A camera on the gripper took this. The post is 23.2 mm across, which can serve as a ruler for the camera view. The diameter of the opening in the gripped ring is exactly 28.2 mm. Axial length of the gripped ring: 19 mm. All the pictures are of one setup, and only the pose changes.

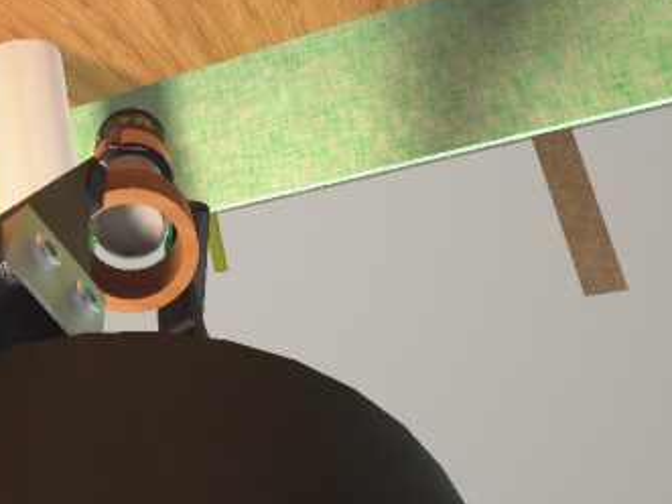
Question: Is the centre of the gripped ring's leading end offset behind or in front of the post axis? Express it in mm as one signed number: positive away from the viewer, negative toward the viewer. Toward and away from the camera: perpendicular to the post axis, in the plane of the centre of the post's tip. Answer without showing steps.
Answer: 0.0
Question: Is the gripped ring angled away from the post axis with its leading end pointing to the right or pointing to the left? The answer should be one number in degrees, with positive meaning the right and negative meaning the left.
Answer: 0.0
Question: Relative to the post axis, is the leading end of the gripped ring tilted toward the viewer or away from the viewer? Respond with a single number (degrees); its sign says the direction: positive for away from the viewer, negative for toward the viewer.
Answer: 0.0
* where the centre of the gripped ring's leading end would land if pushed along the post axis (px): (130, 226)

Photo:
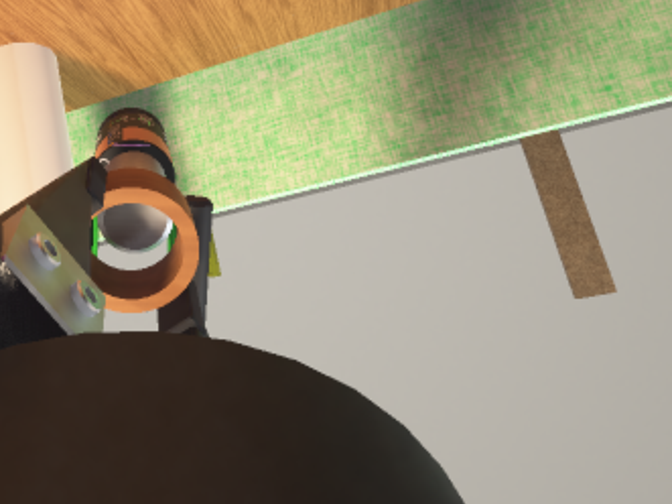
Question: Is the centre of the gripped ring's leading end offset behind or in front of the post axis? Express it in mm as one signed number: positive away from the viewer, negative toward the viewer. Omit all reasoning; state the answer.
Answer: 0.6
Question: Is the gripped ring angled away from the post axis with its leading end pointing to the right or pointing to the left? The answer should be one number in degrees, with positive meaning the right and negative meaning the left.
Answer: 0.0
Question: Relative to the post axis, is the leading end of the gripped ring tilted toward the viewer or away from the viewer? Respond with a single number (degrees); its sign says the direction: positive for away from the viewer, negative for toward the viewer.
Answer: 0.0
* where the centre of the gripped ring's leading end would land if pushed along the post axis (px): (130, 222)

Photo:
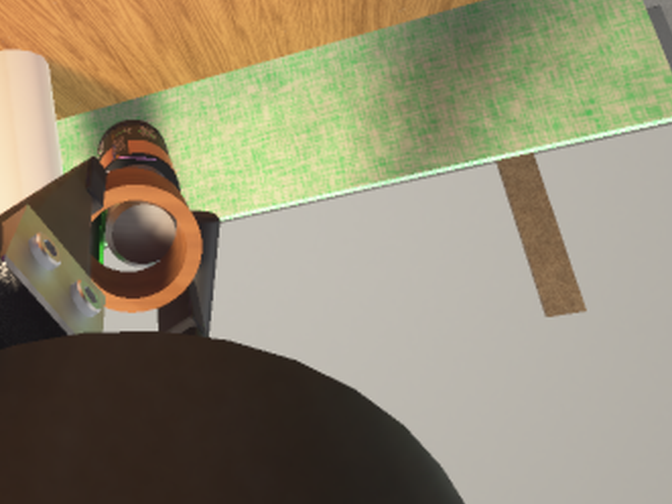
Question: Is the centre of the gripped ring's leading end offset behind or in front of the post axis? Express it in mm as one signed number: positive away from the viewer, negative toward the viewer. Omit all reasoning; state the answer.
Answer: -3.3
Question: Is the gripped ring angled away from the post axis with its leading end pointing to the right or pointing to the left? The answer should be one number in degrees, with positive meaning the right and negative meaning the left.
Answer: -2.5
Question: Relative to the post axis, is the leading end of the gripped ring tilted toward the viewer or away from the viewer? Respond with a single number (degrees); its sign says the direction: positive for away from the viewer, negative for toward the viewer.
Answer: 1.3
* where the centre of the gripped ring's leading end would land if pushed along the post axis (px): (129, 226)

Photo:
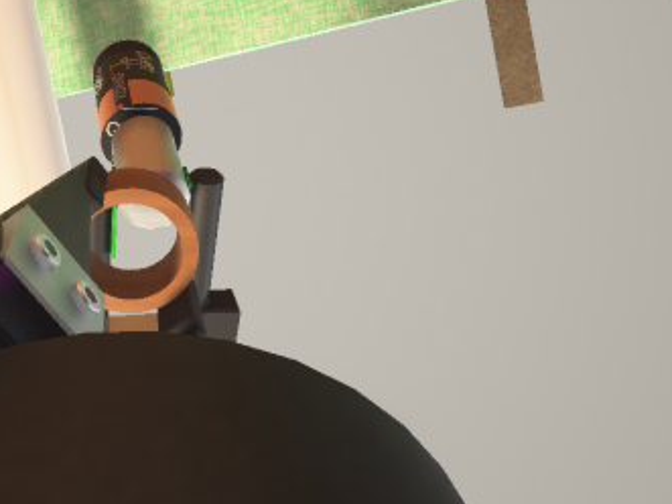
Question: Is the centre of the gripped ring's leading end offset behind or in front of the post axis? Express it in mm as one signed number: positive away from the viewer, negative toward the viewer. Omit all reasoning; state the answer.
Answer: -5.6
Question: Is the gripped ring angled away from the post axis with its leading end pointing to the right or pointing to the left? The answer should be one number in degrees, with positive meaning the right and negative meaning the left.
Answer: 2.7
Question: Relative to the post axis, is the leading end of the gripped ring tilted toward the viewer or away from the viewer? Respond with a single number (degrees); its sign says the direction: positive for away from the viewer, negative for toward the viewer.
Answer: 17.0
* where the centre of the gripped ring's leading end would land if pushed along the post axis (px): (126, 194)
